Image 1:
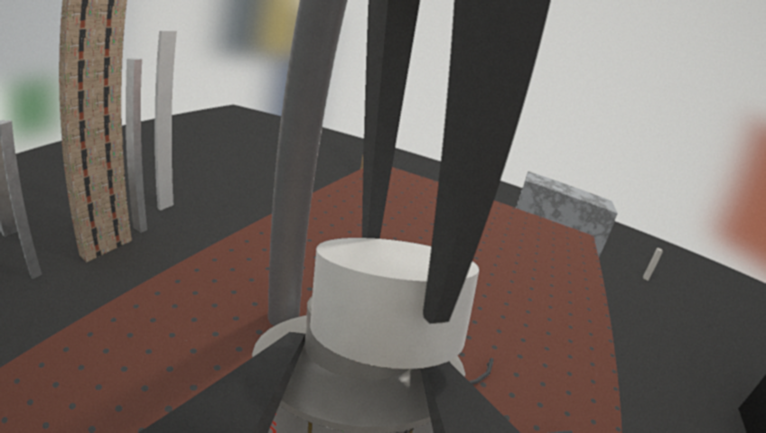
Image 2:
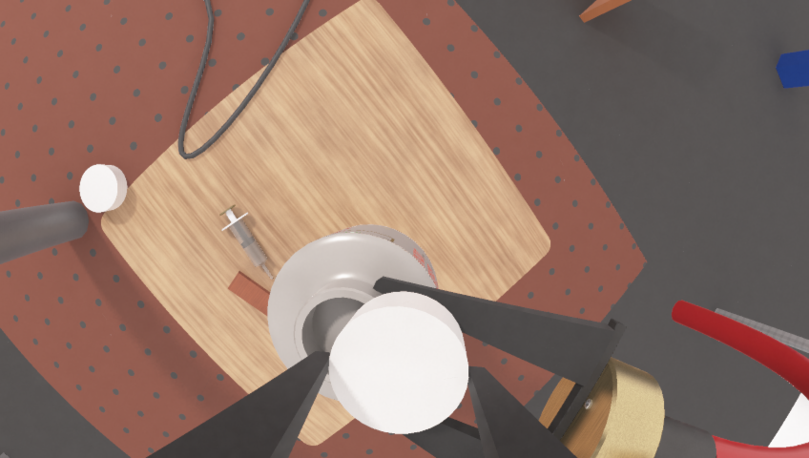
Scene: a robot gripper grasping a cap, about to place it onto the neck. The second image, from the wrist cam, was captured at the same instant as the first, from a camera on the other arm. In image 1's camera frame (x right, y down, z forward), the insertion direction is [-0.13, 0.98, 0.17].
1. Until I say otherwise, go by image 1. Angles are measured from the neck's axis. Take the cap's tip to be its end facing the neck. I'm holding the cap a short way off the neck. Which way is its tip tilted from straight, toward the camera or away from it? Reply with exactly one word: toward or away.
toward

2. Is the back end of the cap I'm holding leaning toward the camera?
No.

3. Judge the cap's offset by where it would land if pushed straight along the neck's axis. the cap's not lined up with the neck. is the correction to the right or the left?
to the left

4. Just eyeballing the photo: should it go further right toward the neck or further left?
It should go further left.

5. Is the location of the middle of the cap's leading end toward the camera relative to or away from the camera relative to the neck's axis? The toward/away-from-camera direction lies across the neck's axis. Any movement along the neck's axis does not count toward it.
Toward

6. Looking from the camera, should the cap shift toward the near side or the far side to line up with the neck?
Far side

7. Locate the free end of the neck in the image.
[366, 306]

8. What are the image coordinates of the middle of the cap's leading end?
[387, 330]

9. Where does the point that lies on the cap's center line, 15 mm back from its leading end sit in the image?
[393, 289]

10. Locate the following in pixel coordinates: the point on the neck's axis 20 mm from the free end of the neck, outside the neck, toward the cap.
[372, 259]

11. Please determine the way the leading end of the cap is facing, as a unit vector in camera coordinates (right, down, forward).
[-0.12, 0.98, 0.13]

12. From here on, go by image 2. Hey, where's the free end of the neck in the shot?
[343, 339]

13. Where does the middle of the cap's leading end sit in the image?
[403, 350]

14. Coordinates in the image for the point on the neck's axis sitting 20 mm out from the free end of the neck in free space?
[334, 355]

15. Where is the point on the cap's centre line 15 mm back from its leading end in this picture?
[400, 362]

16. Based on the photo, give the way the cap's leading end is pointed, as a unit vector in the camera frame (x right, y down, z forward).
[0.08, -0.05, 1.00]

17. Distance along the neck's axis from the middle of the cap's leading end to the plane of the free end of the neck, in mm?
3 mm

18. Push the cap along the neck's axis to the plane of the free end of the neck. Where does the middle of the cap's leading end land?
[403, 347]

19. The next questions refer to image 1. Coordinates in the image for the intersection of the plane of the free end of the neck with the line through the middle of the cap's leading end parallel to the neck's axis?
[386, 338]
